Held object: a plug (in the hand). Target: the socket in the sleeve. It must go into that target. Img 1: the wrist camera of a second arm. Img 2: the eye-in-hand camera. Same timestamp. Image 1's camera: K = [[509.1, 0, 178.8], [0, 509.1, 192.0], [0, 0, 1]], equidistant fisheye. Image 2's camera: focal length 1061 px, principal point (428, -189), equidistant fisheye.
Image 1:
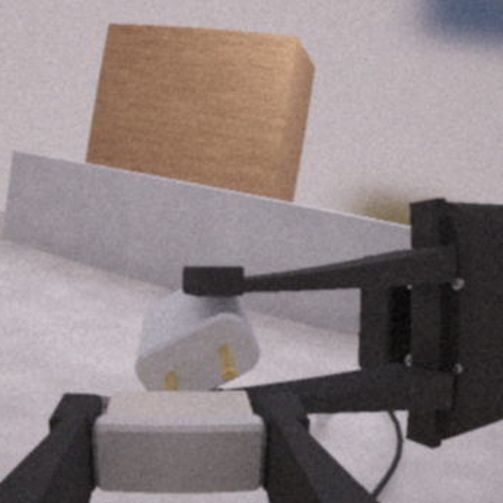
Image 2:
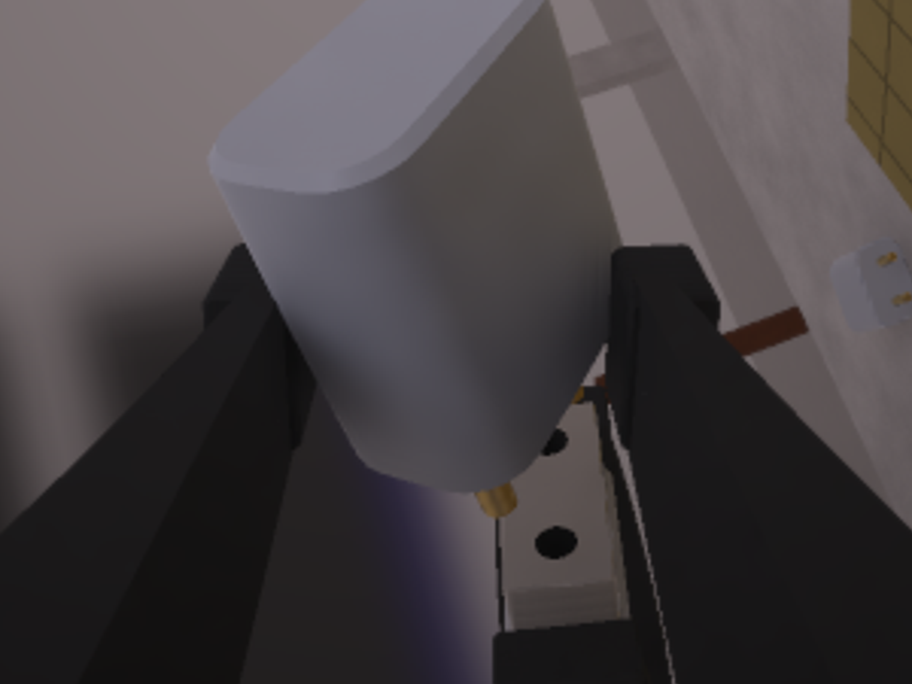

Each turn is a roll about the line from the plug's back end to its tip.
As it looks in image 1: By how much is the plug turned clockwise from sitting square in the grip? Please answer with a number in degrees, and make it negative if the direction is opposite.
-30
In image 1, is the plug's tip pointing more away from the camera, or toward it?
toward
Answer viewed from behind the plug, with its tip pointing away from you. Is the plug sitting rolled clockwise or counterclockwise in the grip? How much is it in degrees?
clockwise, 30 degrees
